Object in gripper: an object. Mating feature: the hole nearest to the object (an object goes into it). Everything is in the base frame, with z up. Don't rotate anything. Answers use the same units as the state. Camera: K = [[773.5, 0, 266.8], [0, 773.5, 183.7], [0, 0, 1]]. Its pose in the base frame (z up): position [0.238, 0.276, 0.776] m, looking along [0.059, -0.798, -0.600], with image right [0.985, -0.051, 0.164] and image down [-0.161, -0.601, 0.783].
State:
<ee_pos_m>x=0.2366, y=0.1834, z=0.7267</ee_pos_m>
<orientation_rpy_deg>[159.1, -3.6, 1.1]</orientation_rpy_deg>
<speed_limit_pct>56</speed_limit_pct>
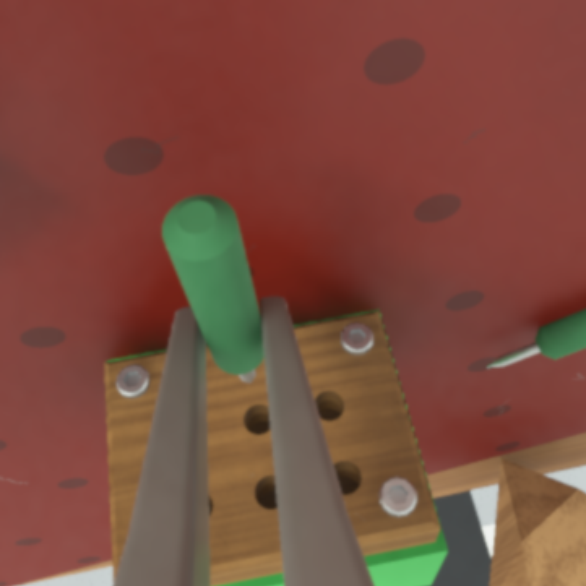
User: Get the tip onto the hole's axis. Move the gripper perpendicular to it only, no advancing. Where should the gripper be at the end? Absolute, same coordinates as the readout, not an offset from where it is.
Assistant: x=0.2365, y=0.1834, z=0.7261
